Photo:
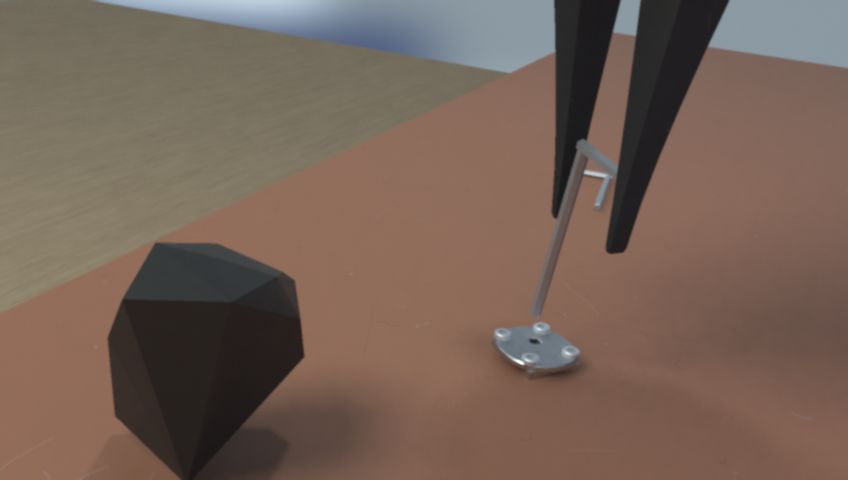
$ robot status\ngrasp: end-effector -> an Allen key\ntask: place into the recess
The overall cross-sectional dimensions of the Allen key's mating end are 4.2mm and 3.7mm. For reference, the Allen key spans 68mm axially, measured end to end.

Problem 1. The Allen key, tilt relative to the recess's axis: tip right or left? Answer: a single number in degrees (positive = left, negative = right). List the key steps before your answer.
Tip at [534, 314]
50 mm back along its center line: [572, 190]
If it were straight, that would be at [557, 181]
The difference has a component of 15.7 px right
At about 3.04 px/mm, that's 15.7 / 3.04 = 5.2 mm
Its upper end leans asin(5.2 / 50) = 6° that way, so its tip points left
Answer: +6
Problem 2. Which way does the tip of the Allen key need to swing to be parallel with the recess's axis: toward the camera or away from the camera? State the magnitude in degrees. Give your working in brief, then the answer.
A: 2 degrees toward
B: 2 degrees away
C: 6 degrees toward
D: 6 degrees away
Tip at [534, 314]
50 mm back along its center line: [572, 190]
If it were straight, that would be at [557, 181]
The difference has a component of 4.9 px toward the camera
At about 0.87 px/mm, that's 4.9 / 0.87 = 5.6 mm
Its upper end leans asin(5.6 / 50) = 6° that way, so its tip points away from the camera
Answer: C
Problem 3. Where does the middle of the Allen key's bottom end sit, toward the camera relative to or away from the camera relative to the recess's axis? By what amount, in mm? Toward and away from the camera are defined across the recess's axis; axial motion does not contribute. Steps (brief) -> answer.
Tip at [534, 314], recess at [534, 340]
Gap along the axis ≈ 11.1 mm
Pushed straight in, it lands at [530, 341]
Its miss has a component of 1.9 px toward the camera
Scale that way ≈ 1.27 px/mm
Offset = 1.9 / 1.27 = 1.5 mm
Answer: 1.5 mm toward
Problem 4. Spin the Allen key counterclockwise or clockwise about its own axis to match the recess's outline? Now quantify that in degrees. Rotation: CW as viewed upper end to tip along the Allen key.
Unclear from this view: somewhere between 16 degrees clockwise and 23 degrees counterclockwise. A closer look or another angle would help.
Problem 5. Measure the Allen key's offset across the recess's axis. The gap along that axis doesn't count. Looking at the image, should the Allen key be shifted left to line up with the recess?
No
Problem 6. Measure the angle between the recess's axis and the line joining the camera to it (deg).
63
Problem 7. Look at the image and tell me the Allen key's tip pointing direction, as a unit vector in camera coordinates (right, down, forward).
[-0.18, 0.86, 0.48]
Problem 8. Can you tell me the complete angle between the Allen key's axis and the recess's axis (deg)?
9
